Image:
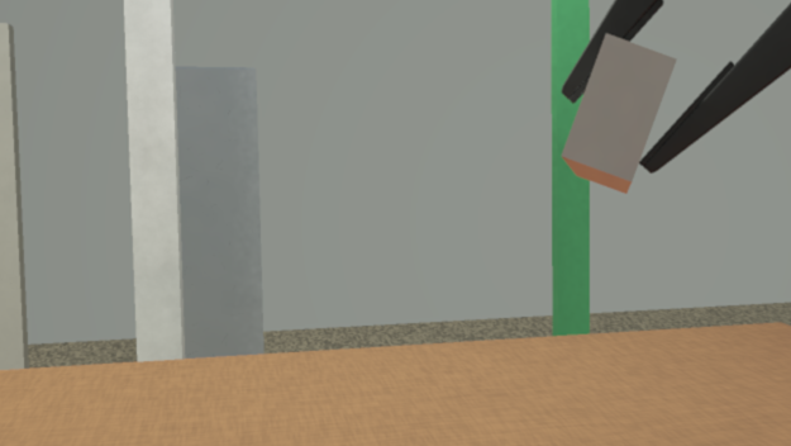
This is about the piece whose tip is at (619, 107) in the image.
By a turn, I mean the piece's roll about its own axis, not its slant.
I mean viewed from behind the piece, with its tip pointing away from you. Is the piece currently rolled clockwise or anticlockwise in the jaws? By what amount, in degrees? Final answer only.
Clockwise, 21.9°

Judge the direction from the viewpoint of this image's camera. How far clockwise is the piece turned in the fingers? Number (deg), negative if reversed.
-21.9

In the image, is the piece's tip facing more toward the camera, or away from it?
Toward

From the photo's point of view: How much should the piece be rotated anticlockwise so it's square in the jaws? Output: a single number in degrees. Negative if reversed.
-21.9

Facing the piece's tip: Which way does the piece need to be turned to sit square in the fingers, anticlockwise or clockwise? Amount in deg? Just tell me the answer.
Clockwise, 21.9°
